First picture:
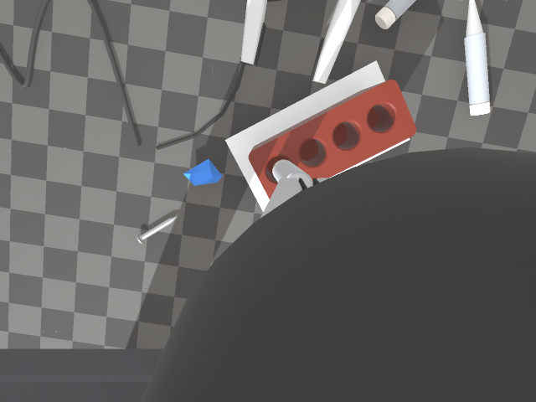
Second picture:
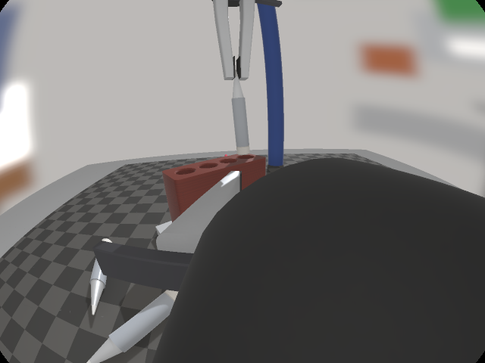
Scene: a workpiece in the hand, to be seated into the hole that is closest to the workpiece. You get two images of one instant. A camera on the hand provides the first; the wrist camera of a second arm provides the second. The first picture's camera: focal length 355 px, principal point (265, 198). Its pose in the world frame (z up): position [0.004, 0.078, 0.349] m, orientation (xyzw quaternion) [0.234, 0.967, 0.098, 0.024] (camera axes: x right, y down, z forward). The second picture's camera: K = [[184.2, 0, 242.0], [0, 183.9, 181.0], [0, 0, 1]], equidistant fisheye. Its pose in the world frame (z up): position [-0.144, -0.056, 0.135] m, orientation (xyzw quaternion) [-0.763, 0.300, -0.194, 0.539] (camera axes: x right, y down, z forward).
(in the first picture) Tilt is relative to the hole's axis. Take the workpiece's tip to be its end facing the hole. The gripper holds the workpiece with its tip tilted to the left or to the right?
The tip is tilted to the left.
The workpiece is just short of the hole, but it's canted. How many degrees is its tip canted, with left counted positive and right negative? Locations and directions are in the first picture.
+4°
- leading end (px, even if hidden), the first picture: (283, 170)
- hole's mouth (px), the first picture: (279, 169)
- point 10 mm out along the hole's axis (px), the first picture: (280, 171)
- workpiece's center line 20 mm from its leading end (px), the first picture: (286, 174)
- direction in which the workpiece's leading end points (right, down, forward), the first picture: [-0.07, -0.20, 0.98]
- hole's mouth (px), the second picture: (245, 156)
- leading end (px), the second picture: (243, 153)
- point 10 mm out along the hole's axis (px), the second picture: (245, 149)
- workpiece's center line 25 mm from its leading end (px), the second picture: (241, 134)
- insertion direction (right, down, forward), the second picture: [0.03, 0.94, 0.34]
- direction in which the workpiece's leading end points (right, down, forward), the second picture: [0.09, 0.93, 0.36]
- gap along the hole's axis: 4.0 mm
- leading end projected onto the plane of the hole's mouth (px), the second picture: (243, 157)
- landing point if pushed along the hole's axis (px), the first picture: (283, 169)
